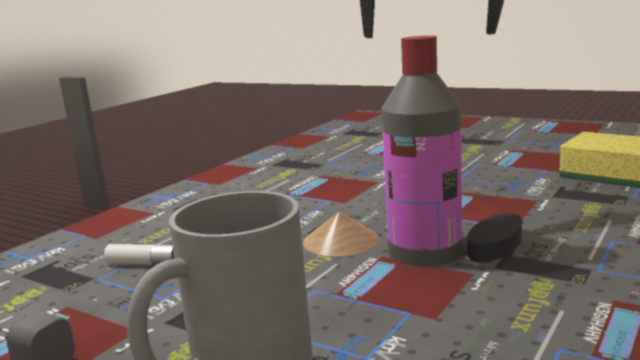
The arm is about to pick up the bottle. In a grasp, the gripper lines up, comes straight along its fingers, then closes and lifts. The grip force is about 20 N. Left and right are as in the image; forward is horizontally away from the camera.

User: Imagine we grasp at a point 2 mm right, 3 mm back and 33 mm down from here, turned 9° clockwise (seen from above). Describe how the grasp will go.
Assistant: It slips out as the fingers close.
